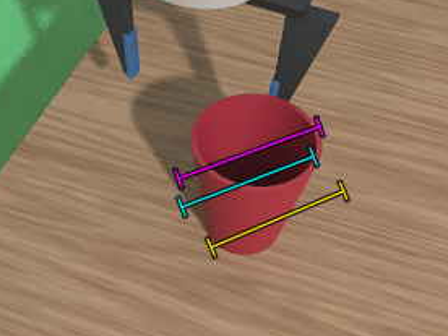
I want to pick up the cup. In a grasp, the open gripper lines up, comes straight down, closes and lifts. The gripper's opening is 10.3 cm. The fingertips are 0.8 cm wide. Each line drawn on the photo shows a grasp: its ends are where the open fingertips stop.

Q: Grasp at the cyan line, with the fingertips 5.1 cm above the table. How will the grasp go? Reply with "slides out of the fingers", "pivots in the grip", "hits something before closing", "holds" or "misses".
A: holds
